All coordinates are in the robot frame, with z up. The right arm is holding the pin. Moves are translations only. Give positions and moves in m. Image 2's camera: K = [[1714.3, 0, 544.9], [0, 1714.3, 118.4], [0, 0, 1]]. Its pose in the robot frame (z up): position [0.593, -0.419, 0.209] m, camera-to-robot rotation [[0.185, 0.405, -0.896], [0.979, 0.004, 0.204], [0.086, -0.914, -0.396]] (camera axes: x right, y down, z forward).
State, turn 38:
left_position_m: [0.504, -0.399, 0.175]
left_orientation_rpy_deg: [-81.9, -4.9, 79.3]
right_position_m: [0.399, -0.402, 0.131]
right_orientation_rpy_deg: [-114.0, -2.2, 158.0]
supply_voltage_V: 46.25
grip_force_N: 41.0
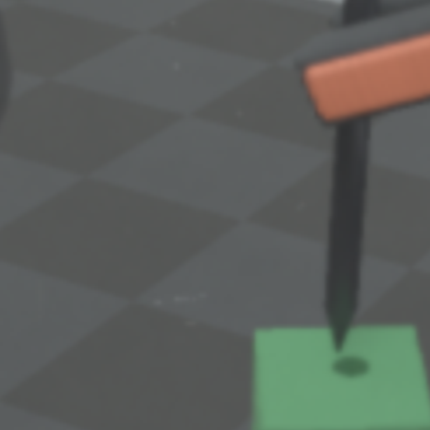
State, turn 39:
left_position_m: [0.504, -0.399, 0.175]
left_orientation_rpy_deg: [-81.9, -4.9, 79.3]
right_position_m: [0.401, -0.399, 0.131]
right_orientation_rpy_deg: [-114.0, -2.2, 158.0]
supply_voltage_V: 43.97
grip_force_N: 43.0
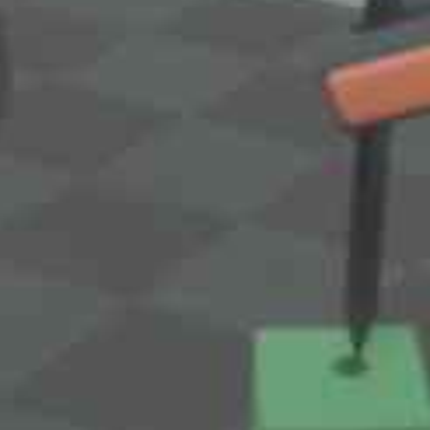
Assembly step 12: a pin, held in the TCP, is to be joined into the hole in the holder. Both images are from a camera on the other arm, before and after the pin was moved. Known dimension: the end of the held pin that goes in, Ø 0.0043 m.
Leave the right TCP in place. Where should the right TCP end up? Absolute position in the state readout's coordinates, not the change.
[0.401, -0.399, 0.131]
